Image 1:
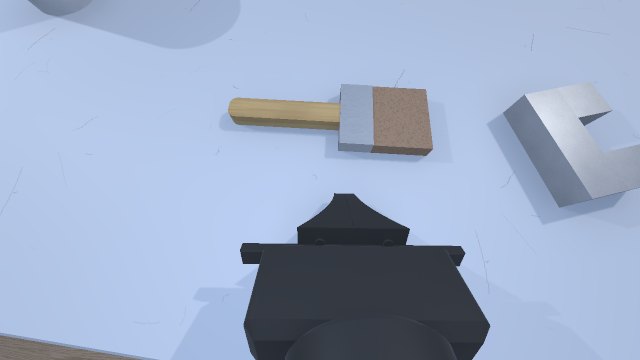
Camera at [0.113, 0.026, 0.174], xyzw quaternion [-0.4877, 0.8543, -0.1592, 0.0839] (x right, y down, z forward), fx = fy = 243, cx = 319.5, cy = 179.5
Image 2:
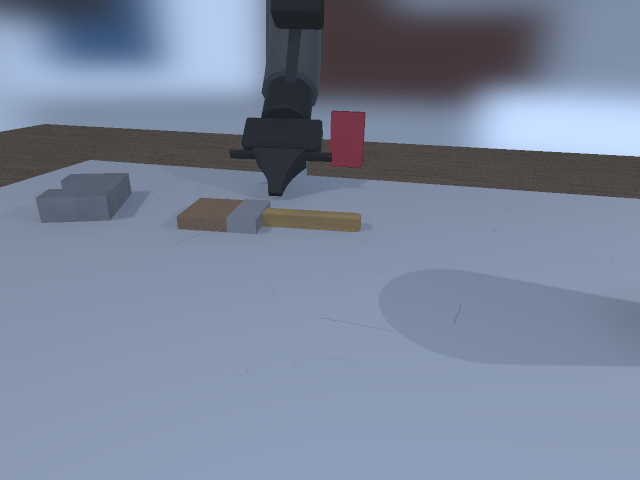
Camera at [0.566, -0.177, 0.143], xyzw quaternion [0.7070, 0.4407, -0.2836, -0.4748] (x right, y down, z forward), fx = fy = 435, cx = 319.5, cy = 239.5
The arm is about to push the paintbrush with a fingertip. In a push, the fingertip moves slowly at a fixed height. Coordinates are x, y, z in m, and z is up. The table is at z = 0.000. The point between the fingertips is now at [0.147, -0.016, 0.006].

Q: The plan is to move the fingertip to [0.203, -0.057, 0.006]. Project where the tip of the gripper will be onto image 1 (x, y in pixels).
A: [348, 116]

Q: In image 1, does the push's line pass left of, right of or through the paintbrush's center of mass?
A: Through it

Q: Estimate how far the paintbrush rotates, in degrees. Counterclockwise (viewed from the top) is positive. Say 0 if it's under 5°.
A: 0
